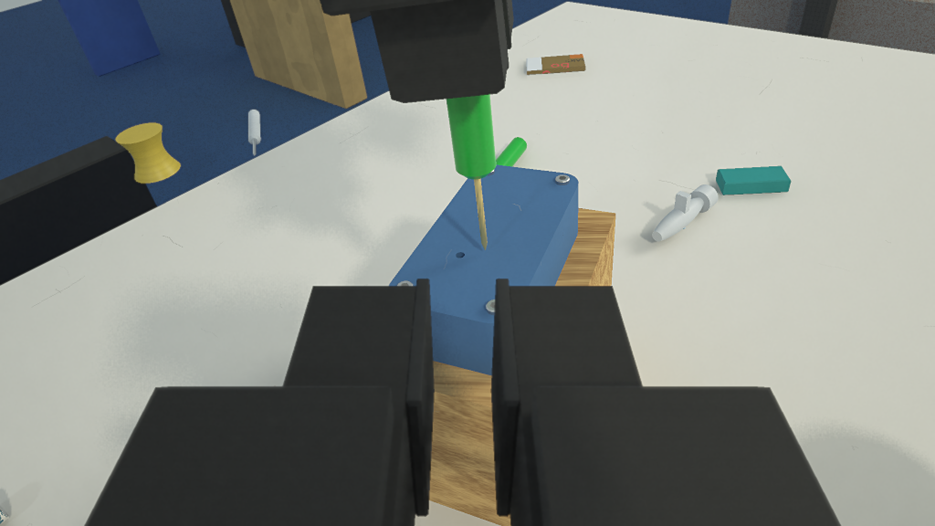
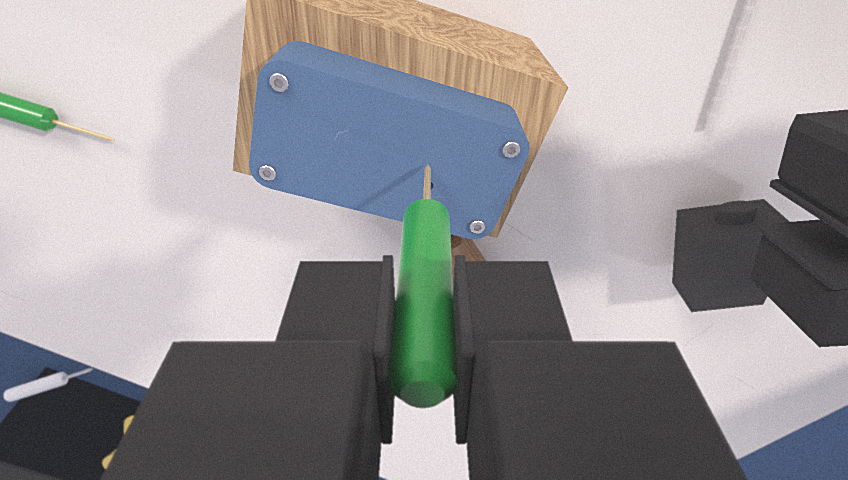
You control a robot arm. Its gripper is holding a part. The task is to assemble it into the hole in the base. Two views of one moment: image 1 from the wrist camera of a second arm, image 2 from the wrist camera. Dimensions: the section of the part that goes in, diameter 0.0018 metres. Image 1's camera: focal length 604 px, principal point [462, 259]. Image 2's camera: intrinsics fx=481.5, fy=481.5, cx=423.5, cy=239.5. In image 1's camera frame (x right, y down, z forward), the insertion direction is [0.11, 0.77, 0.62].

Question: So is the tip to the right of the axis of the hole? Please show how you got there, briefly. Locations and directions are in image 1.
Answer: Tip at [485, 250], hole at [460, 255]
Gap along the axis ≈ 1.4 mm
Pushed straight in, it lands at [485, 253]
Its miss has a component of 25.5 px right
Scale that way ≈ 3.46 px/mm
Offset = 25.5 / 3.46 = 7.4 mm
=> yes

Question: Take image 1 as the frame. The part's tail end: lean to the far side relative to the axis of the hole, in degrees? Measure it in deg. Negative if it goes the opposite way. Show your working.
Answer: If it were straight, the part would be seen about 52° from end-on
It's seen about 53° from end-on
Its tail end leans 53 - 52 = 1° to the far side, so its tip points to the near side
=> 1

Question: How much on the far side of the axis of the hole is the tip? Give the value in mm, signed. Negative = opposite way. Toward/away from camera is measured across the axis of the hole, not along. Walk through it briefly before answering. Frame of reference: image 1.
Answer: Image 1: tip at [485, 250], hole at [460, 255]
Image 2: tip at [427, 164], hole at [428, 185]
Let g be the gap along the axis, d the offset away from image 1's camera, and s the offset to the right in image 1
s ≈ 7.4 mm
In image 1 it looks 0.4 mm out along the axis: 0.79 g + 0.62 d - 0.02 s = 0.4
In image 2 it looks -0.2 mm across the axis (right is positive): -0.99 d - 0.15 s = -0.2
Solving: g = 1.4 mm, d = -0.9 mm
=> -0.9

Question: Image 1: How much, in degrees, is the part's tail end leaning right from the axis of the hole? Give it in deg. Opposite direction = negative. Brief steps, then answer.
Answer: Tip at [485, 250]
30 mm back along its center line: [474, 157]
If it were straight, that would be at [475, 158]
The difference has a component of 0.4 px left
At about 3.9 px/mm, that's 0.4 / 3.9 = 0.1 mm
Its tail end leans asin(0.1 / 30) = 0° that way
=> 0
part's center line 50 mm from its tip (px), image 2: [425, 282]
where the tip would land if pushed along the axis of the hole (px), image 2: [427, 162]

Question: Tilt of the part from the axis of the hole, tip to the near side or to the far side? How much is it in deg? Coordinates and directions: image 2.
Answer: 0°

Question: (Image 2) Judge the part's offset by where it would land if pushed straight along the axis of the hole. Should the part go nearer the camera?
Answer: No

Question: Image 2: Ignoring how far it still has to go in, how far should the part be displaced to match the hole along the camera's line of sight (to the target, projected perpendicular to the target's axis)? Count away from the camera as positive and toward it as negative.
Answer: +7.4 mm
